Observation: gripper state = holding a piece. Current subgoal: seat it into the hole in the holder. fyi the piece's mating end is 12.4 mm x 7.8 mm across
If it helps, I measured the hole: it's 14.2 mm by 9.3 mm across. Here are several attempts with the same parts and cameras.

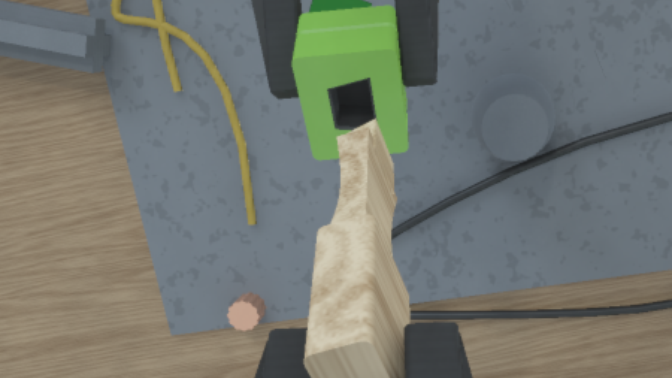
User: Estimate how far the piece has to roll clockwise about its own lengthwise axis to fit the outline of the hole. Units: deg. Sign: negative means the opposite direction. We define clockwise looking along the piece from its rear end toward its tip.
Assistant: 12
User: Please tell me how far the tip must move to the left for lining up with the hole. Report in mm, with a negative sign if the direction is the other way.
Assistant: 4
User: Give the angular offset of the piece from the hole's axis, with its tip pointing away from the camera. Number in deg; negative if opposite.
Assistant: 7
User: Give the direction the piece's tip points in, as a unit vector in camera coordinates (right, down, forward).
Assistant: [-0.07, -0.57, 0.82]
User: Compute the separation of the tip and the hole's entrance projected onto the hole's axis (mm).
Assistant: 17

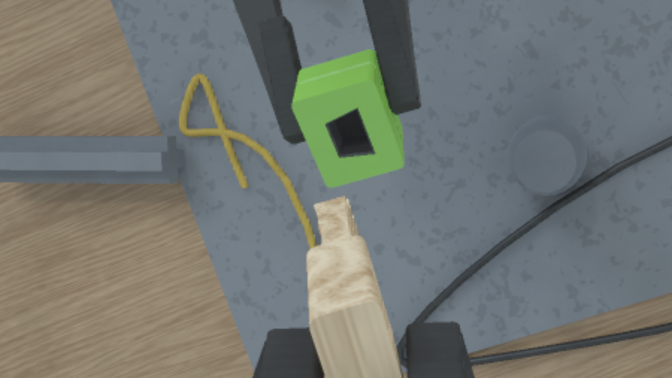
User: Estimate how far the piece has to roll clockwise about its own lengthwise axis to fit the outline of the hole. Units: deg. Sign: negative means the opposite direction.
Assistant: -4
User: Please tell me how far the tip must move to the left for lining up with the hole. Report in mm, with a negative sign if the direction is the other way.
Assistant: -1
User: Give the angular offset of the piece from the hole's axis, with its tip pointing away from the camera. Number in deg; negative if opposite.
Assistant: 19
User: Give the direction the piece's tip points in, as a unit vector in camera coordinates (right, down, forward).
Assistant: [-0.18, -0.28, 0.94]
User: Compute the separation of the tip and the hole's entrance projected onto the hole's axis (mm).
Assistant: 48

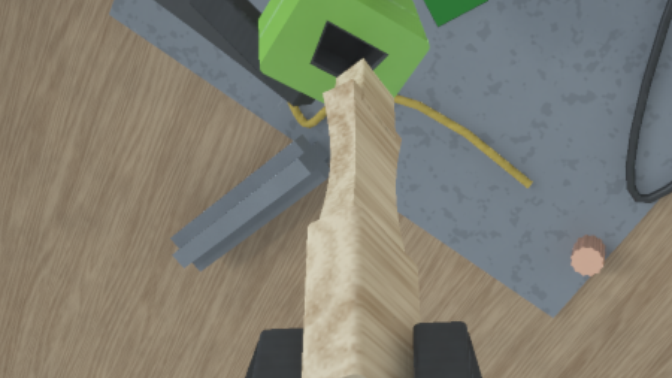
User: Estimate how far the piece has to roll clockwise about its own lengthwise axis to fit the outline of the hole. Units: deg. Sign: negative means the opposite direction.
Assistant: -25
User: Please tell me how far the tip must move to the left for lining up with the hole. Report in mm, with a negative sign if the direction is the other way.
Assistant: 2
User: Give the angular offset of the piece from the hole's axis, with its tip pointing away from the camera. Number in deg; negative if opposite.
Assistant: -9
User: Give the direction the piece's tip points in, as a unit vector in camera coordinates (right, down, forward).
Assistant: [-0.08, -0.75, 0.65]
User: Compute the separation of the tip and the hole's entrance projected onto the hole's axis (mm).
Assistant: 7

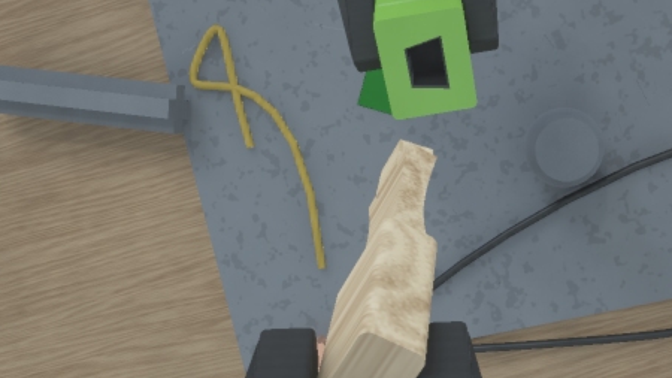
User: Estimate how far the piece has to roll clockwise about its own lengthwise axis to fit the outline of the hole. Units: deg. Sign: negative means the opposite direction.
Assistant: -38
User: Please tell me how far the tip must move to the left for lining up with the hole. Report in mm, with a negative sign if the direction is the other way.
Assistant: -6
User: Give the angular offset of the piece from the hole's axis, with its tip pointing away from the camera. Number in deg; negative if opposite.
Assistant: 3
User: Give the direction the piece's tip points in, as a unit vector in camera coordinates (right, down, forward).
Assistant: [0.03, -0.51, 0.86]
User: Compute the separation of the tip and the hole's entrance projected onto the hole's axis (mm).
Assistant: 47

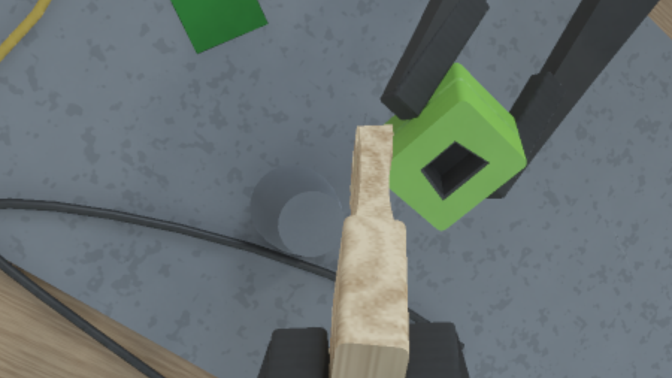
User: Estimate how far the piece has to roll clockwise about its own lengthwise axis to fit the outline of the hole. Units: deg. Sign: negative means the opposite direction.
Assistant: 37
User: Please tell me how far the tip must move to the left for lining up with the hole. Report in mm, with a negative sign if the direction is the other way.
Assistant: -19
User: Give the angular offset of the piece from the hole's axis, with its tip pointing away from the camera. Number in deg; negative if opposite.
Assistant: 0
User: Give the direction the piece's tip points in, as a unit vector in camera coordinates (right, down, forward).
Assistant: [-0.07, -0.57, 0.82]
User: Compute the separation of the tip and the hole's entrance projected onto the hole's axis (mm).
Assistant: 8

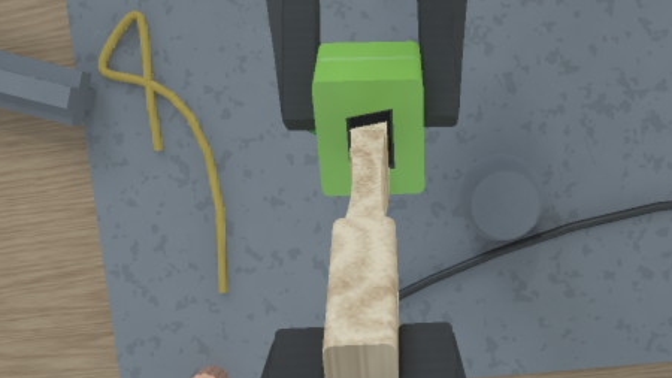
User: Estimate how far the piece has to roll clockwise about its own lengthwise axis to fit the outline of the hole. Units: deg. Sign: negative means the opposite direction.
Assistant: 0
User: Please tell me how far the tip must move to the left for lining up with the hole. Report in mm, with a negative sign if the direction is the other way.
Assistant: 0
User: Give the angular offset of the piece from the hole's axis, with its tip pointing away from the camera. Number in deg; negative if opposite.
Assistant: 0
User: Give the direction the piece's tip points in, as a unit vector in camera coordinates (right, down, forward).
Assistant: [-0.07, -0.57, 0.82]
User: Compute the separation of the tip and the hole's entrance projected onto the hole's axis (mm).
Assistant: 3

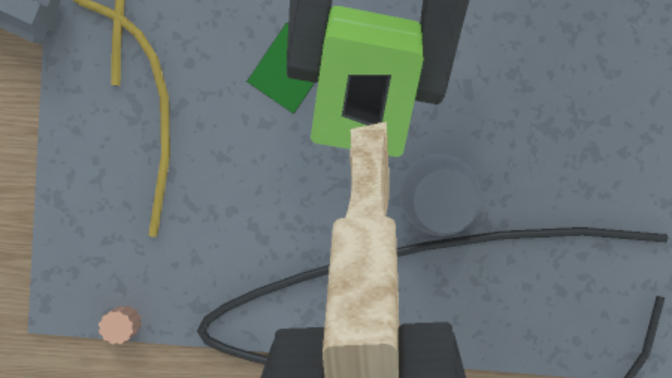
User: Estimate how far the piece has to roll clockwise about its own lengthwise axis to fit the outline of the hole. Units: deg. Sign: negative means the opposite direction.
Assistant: 12
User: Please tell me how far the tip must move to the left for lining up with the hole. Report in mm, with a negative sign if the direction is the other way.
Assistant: 2
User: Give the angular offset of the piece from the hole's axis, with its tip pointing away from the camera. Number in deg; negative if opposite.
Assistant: 0
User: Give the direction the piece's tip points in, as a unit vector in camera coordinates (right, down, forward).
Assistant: [-0.07, -0.57, 0.82]
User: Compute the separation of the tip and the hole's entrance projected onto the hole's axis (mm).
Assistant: 25

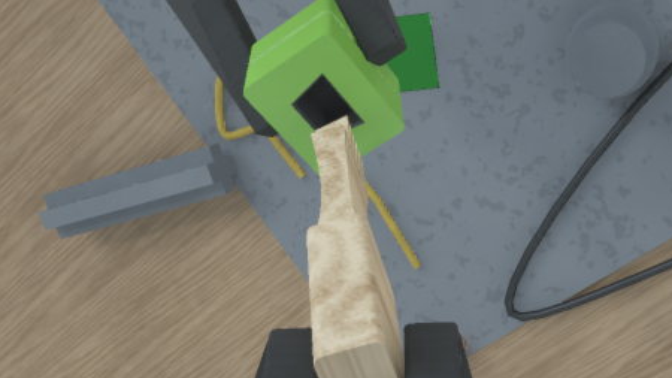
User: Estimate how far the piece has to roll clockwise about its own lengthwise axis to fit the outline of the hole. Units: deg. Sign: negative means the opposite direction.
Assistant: -21
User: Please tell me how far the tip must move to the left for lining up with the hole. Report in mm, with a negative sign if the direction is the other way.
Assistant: 3
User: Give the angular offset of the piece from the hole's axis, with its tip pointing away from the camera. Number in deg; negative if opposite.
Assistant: 3
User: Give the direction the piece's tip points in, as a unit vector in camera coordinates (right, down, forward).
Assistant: [-0.17, -0.57, 0.80]
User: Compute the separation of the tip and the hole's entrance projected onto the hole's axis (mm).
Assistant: 6
